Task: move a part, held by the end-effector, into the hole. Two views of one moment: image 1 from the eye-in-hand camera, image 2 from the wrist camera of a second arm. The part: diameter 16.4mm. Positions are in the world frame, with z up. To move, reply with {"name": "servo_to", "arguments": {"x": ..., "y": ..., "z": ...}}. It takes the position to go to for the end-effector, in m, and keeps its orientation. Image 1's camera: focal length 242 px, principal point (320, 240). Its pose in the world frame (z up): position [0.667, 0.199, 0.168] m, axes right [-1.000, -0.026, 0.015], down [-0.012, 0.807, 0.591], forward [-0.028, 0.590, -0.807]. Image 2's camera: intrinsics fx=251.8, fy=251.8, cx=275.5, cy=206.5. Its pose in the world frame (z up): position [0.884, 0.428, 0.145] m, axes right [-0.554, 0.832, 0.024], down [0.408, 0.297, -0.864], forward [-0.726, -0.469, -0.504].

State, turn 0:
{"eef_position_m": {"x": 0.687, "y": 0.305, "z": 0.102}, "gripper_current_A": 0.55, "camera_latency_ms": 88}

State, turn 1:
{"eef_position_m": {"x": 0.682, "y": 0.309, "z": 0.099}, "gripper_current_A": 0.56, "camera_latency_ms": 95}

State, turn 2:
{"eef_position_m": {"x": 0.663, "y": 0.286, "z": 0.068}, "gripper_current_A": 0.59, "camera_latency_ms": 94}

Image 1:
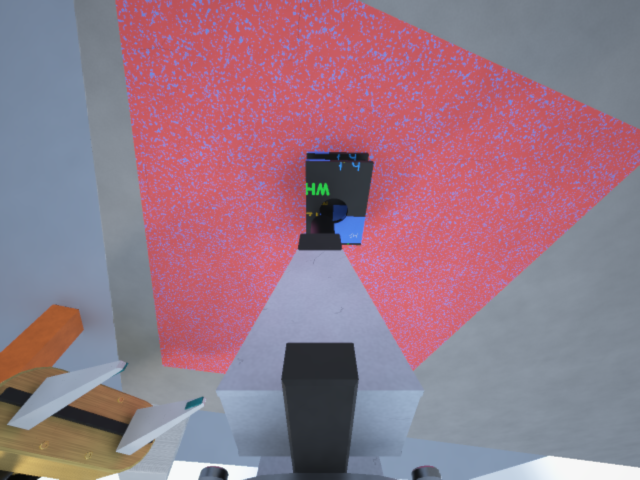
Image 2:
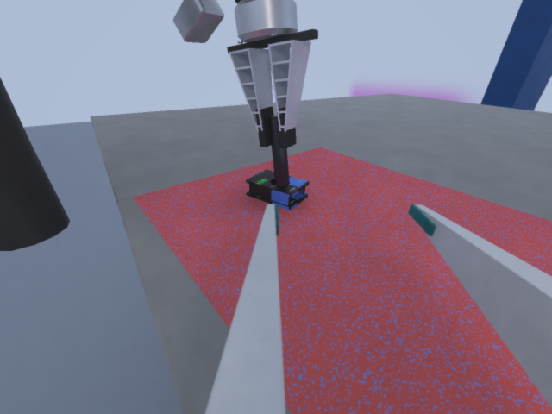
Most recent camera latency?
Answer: 94 ms
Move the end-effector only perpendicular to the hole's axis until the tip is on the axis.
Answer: {"name": "servo_to", "arguments": {"x": 0.656, "y": 0.276, "z": 0.068}}
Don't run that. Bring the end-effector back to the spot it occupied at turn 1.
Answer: {"name": "servo_to", "arguments": {"x": 0.682, "y": 0.309, "z": 0.099}}
